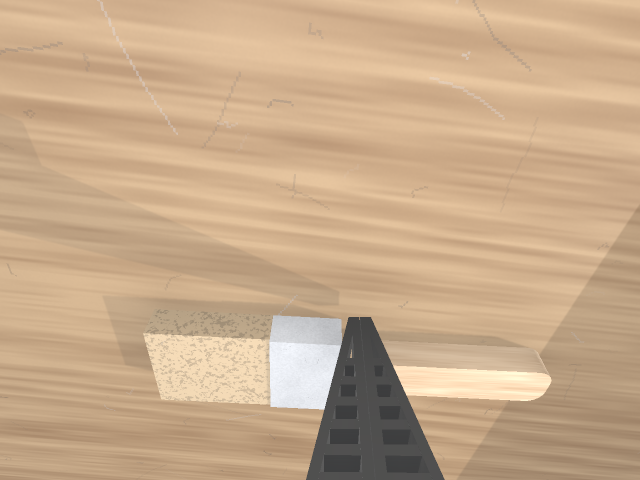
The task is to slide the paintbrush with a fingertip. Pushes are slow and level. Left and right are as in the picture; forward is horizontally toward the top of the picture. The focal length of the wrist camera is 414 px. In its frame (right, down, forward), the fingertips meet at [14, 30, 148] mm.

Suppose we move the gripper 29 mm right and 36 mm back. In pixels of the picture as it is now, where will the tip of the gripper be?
[426, 386]

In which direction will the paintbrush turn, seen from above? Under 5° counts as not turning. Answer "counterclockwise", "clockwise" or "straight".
clockwise

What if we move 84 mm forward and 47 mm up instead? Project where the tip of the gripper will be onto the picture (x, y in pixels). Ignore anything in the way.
[410, 163]
